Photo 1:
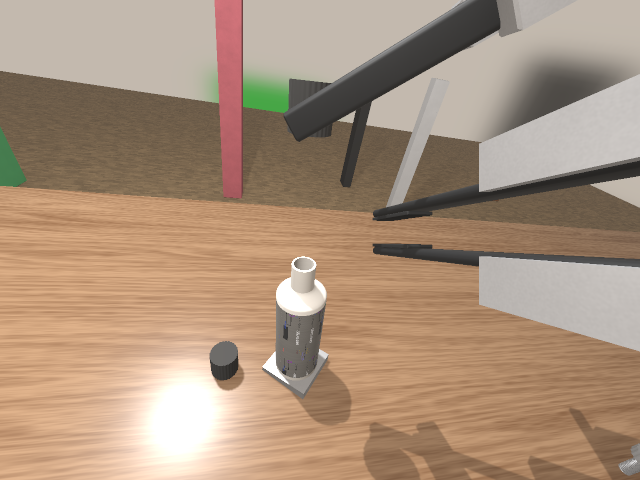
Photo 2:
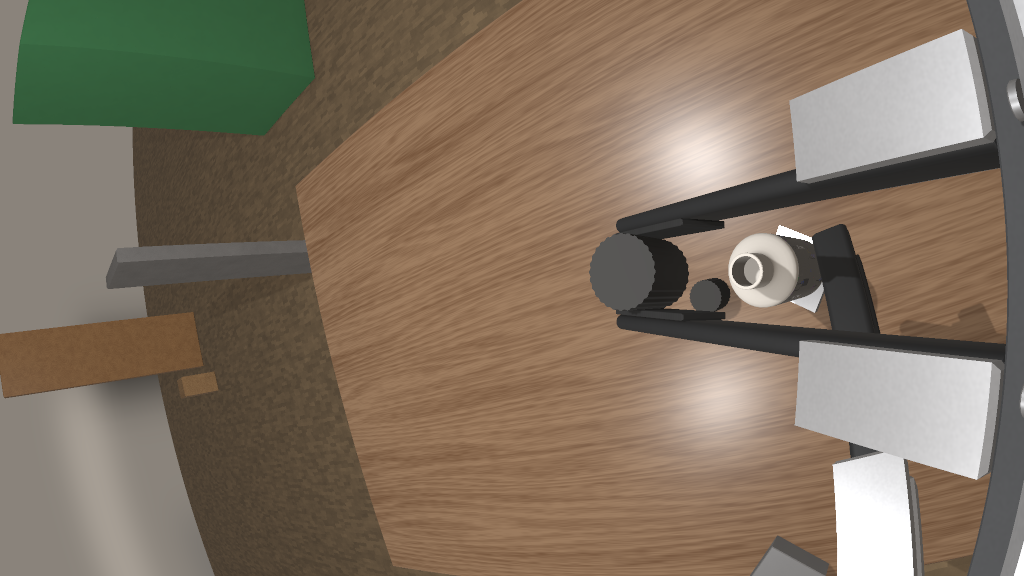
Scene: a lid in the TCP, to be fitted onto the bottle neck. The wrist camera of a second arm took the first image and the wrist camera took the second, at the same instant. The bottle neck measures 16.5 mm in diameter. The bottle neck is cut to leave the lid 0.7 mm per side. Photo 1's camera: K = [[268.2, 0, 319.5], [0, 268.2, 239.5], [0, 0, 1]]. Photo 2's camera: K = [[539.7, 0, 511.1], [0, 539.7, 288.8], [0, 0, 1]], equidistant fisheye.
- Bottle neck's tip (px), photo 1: (304, 263)
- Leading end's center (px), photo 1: (309, 133)
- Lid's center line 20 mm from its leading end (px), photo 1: (312, 87)
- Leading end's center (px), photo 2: (657, 273)
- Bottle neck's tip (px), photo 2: (745, 271)
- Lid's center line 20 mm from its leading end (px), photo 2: (625, 272)
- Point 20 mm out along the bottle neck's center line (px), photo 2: (731, 272)
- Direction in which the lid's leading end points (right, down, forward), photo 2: [0.68, 0.00, 0.73]
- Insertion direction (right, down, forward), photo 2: [0.68, -0.05, 0.73]
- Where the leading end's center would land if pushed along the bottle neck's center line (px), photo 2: (740, 269)
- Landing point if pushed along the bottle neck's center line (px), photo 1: (300, 262)

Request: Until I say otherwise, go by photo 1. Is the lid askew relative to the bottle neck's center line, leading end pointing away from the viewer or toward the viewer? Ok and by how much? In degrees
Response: Toward, 3°

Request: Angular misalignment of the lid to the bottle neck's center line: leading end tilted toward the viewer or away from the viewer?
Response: Toward

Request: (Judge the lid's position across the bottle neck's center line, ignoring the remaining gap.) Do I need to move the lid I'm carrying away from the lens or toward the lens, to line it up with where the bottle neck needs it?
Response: I need to move it toward the lens.

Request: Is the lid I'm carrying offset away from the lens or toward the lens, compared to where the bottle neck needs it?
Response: It's offset away from the lens.

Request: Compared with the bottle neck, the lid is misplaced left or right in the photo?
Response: Left
